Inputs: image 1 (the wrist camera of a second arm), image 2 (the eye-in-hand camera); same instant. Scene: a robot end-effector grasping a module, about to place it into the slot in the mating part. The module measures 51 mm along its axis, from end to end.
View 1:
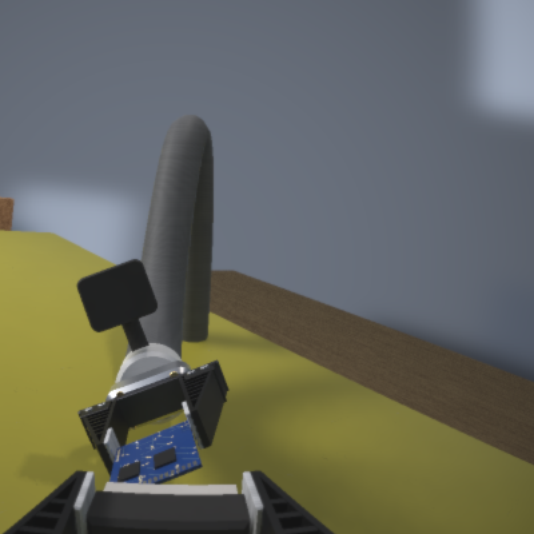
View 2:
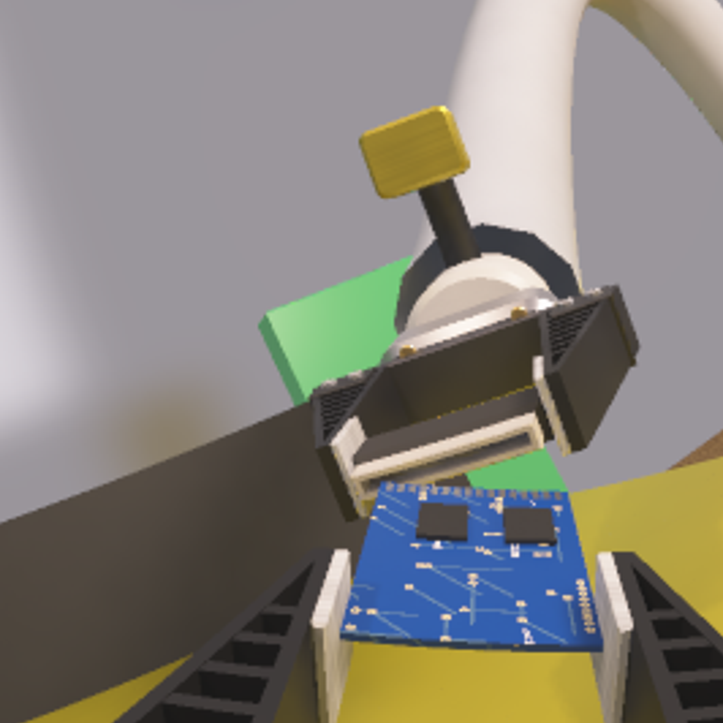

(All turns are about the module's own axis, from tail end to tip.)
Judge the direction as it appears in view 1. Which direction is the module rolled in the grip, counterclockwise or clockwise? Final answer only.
Counterclockwise
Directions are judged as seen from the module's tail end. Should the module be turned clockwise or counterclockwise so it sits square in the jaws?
Counterclockwise
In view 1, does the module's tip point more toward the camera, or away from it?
Toward
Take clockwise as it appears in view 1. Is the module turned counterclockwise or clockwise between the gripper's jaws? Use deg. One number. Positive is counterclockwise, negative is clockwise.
3
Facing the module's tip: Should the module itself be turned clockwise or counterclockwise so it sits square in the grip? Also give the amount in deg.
3° clockwise
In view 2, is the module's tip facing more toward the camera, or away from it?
Away
